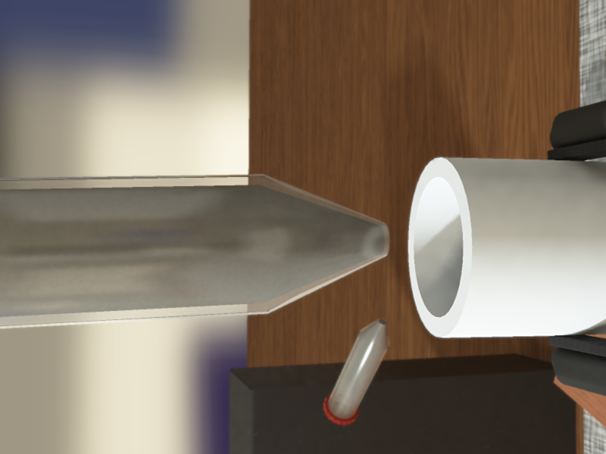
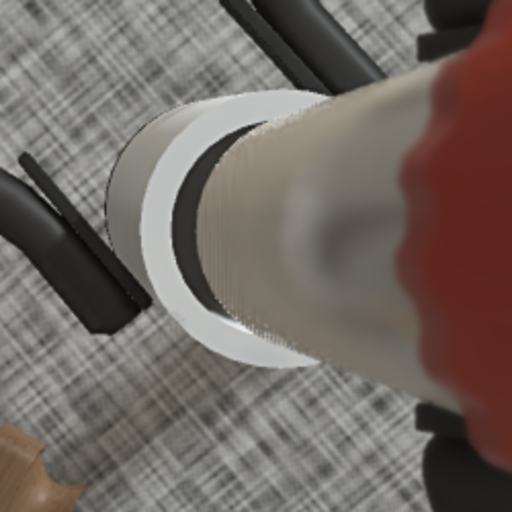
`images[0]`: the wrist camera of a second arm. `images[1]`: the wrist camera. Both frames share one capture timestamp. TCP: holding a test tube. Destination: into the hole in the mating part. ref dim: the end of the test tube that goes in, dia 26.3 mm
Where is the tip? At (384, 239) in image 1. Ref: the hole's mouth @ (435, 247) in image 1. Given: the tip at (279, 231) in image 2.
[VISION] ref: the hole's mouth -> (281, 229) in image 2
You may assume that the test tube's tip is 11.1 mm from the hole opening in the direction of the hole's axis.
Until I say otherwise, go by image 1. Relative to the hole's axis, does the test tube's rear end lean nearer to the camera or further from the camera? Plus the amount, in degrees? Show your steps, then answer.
Tip at (384, 239)
50 mm back along its center line: (119, 248)
If it were straight, that would be at (120, 238)
The difference has a component of 1.4 px nearer to the camera
At about 0.75 px/mm, that's 1.4 / 0.75 = 1.9 mm
Its rear end leans asin(1.9 / 50) = 2° that way, so its tip points further from the camera
=> Nearer, 2°

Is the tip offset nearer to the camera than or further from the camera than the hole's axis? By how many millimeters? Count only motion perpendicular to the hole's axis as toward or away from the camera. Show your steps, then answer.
Tip at (384, 239), hole at (435, 247)
Gap along the axis ≈ 11.1 mm
Pushed straight in, it lands at (438, 239)
Its miss has a component of 3.0 px nearer to the camera
Scale that way ≈ 1.77 px/mm
Offset = 3.0 / 1.77 = 1.7 mm
=> Nearer, 1.7 mm

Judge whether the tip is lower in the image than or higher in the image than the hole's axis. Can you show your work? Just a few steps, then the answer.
Tip at (384, 239), hole at (435, 247)
Gap along the axis ≈ 11.1 mm
Pushed straight in, it lands at (438, 239)
Its miss has a component of 7.3 px toward the top of the picture
Scale that way ≈ 5.02 px/mm
Offset = 7.3 / 5.02 = 1.5 mm
=> Higher

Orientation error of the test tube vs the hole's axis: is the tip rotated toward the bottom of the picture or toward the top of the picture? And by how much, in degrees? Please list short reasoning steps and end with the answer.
Tip at (384, 239)
50 mm back along its center line: (119, 248)
If it were straight, that would be at (120, 238)
The difference has a component of 10.7 px toward the bottom of the picture
At about 5.47 px/mm, that's 10.7 / 5.47 = 2.0 mm
Its rear end leans asin(2.0 / 50) = 2° that way, so its tip points toward the top of the picture
=> Up, 2°
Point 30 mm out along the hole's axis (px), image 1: (287, 246)
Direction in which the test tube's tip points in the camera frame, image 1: [0.98, -0.03, 0.18]
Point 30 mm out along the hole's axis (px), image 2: (329, 243)
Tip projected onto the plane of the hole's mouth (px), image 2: (264, 226)
